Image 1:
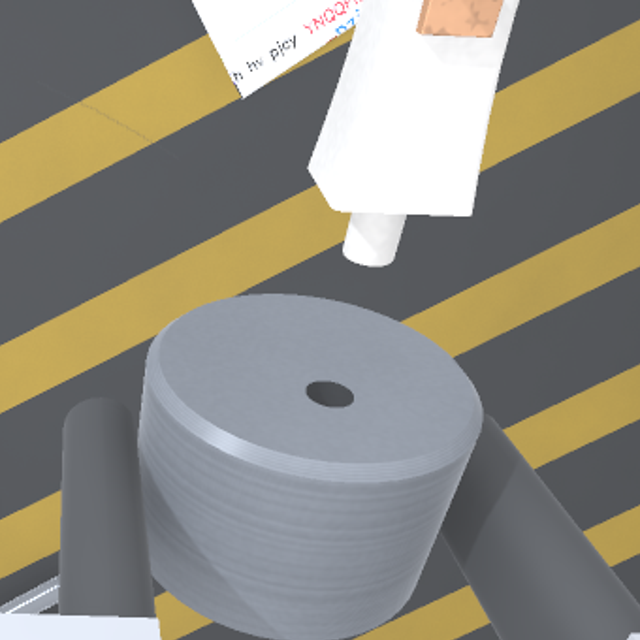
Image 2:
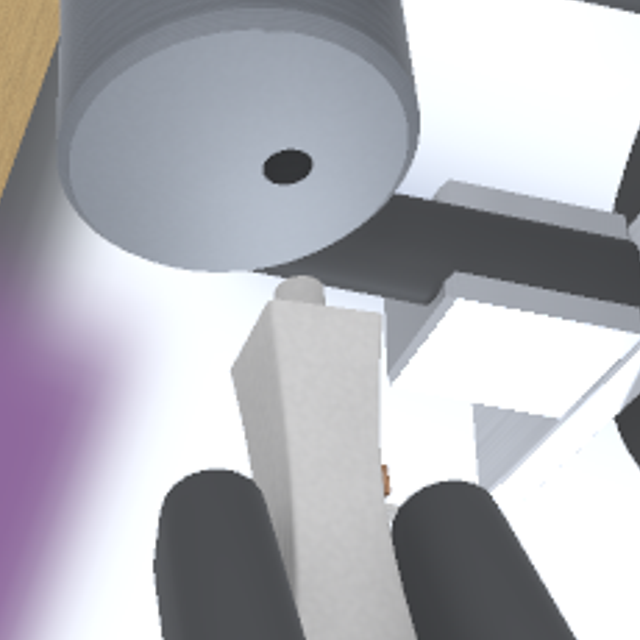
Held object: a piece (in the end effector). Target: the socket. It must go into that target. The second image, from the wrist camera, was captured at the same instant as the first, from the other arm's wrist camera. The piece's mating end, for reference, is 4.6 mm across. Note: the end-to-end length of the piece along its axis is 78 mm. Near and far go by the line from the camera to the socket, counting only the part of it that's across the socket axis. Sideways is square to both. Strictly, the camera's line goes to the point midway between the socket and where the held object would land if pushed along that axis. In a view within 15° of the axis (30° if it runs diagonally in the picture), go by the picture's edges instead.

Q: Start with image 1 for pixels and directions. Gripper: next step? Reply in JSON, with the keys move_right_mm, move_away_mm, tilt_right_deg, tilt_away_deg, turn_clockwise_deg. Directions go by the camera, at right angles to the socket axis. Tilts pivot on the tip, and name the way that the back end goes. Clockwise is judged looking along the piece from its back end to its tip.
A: {"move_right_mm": 0.0, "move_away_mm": 0.0, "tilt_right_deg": 0, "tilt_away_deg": 0, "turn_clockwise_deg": 0}

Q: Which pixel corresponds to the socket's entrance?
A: (329, 394)

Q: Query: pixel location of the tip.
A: (367, 255)

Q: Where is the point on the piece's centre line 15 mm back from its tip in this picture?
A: (413, 86)

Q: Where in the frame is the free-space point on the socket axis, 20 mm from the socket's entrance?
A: (380, 210)

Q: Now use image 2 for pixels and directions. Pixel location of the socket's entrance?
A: (287, 167)

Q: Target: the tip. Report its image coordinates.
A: (298, 290)

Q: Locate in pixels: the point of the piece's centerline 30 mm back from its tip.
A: (324, 577)

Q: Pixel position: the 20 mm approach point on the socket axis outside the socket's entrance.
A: (302, 328)

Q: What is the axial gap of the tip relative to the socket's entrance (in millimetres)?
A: 15.6 mm

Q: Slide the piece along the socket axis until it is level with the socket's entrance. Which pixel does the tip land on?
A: (287, 167)

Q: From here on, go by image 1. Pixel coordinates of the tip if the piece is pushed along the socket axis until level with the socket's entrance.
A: (329, 394)
